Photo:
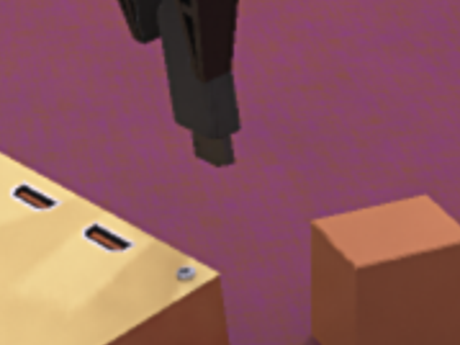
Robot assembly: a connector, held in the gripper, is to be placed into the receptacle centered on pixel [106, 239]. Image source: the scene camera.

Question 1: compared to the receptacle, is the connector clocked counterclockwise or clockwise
clockwise
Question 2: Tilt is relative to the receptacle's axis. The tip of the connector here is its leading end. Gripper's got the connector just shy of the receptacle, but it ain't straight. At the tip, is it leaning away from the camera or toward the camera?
Toward
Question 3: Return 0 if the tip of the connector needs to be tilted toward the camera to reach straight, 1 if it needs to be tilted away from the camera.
1
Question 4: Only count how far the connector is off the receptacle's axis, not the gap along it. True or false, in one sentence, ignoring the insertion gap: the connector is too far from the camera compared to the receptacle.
True, it is too far from the camera.
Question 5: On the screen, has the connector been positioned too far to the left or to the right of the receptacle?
It has been positioned too far to the right.
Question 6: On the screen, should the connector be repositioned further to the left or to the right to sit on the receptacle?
It should be repositioned further to the left.
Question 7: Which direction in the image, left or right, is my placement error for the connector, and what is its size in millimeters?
Right, 29 mm
